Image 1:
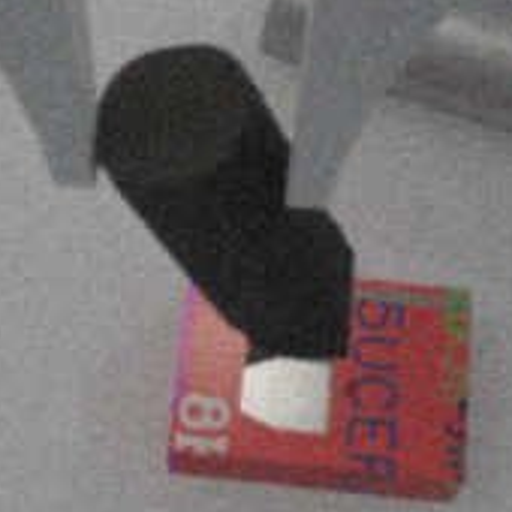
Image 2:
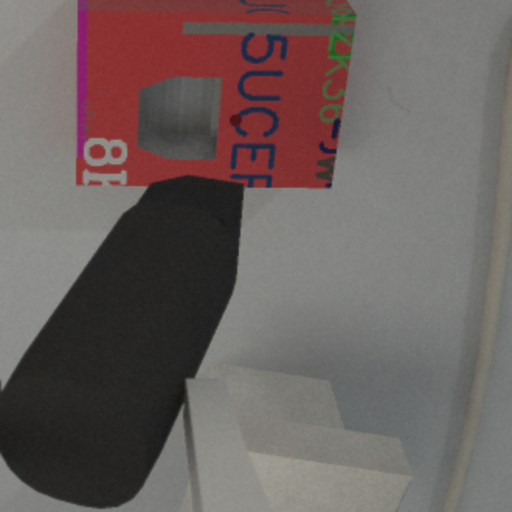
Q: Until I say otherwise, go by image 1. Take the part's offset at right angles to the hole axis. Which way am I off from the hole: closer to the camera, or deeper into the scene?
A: Closer to the camera.

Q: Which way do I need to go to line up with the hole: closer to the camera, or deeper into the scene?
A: Deeper into the scene.

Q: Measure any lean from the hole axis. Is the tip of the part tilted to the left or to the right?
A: The tip is tilted to the right.
